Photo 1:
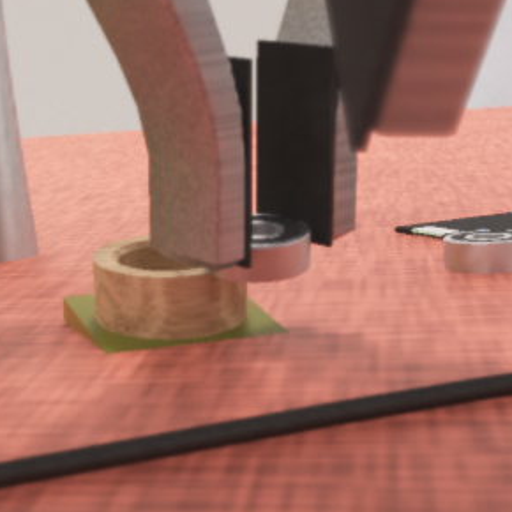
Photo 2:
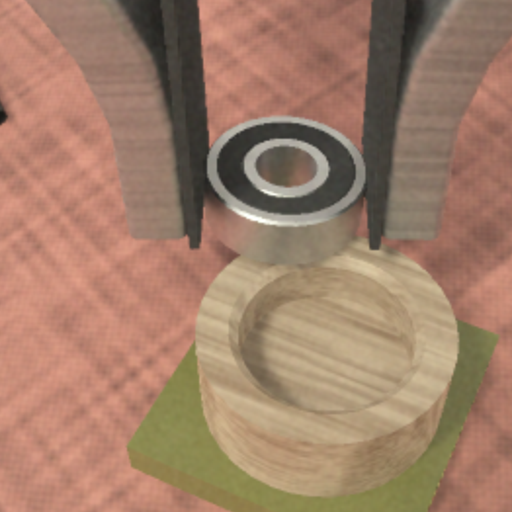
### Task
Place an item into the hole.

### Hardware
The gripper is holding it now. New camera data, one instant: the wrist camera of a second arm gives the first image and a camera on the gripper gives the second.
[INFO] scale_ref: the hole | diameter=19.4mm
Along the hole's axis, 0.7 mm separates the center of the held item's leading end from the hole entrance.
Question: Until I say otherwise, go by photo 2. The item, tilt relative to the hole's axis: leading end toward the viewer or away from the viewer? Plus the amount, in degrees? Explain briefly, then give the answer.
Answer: If it were straight, the item would be seen about 44° from end-on
It's seen about 46° from end-on
Its rear end leans 46 - 44 = 2° away from the viewer, so its leading end points toward the viewer
Answer: Toward, 2°
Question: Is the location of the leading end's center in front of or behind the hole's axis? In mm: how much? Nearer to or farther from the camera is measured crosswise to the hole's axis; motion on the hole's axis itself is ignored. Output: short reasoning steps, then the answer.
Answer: Photo 2: leading end at (283,206), hole at (327,329)
Photo 1: leading end at (257,264), hole at (169,254)
Let g be the gap along the axis, d the offset away from photo 2's camera, and s the offset to the right in photo 2
s ≈ -5.7 mm
In photo 2 it looks 14.1 mm out along the axis: 0.6 g + 0.8 d + 0.04 s = 14.1
In photo 1 it looks -2.2 mm out along the axis: 0.96 g - 0.22 d - 0.18 s = -2.2
Solving: g = 0.6 mm, d = 17.4 mm
Answer: Behind, 17.4 mm
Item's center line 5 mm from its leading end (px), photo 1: (256,237)
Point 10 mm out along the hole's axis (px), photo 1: (168,201)
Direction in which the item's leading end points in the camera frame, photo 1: [0.07, 0.93, 0.36]
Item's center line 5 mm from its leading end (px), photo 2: (285,175)
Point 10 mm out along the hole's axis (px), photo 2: (332,269)
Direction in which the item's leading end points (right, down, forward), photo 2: [-0.07, 0.60, 0.80]
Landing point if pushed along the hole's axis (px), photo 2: (282,210)
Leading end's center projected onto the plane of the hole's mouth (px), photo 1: (257,267)
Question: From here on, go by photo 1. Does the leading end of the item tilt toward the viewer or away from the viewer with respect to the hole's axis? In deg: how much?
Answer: Away, 3°
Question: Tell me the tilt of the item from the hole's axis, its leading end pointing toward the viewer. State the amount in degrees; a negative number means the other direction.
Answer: -3
